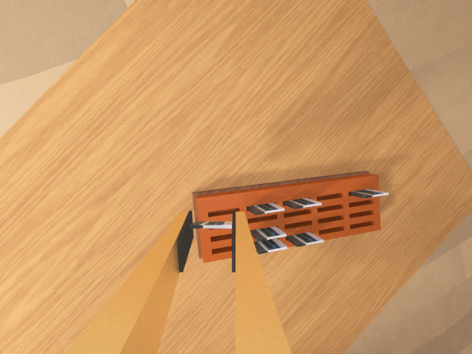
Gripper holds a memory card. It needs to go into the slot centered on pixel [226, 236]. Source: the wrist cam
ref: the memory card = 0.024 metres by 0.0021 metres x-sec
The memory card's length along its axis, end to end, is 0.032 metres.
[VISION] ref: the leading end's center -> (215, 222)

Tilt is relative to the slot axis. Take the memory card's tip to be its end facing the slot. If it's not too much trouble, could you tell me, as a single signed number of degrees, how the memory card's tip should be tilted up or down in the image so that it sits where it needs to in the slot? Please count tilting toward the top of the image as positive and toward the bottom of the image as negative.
+11°

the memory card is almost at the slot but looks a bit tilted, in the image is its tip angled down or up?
its tip is angled down.

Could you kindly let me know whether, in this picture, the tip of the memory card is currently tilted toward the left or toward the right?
The tip is tilted toward the right.

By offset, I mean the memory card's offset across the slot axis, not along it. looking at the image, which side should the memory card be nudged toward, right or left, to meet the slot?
right

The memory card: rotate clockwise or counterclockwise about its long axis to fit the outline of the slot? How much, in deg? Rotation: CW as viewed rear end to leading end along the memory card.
counterclockwise, 7°

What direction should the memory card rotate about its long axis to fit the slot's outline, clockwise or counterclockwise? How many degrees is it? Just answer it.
counterclockwise, 7°

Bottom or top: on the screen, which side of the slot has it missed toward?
top

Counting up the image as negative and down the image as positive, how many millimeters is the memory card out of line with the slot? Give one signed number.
-21 mm
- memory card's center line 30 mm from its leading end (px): (211, 226)
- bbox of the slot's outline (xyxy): [210, 231, 242, 242]
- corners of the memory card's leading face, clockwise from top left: (197, 221), (232, 221), (232, 224), (197, 224)
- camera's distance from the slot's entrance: 21.4 cm
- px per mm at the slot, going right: 1.2
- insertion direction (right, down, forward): [-0.23, -0.08, 0.97]
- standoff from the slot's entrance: 31 mm
